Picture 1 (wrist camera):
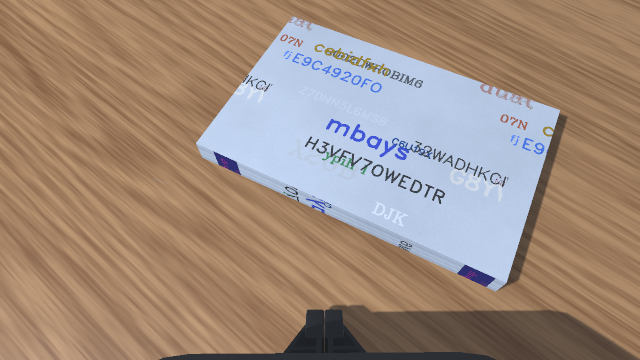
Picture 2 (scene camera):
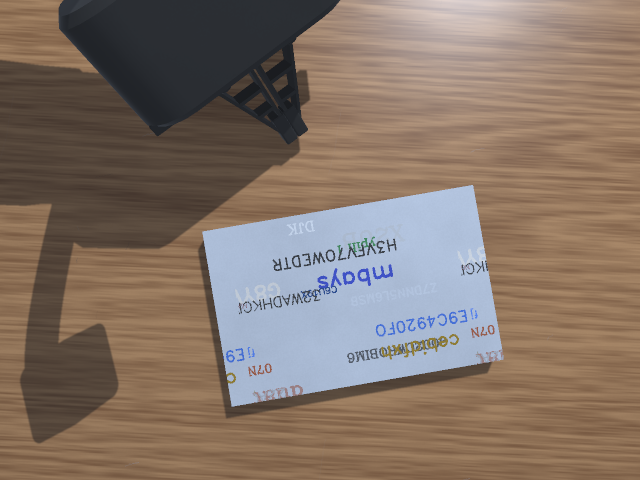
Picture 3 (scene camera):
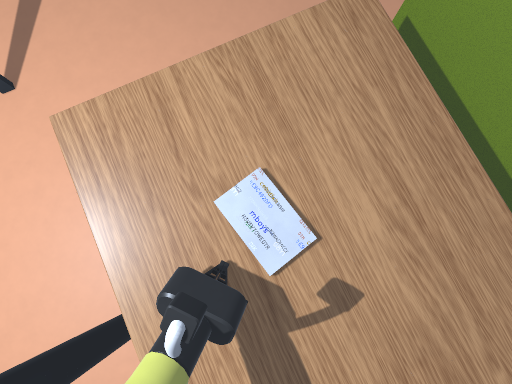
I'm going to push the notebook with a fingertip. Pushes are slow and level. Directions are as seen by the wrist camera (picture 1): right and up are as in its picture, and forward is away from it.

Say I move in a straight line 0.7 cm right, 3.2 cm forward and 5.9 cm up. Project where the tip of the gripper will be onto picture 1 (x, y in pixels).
(340, 165)

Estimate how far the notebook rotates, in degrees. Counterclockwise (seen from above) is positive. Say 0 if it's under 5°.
-8
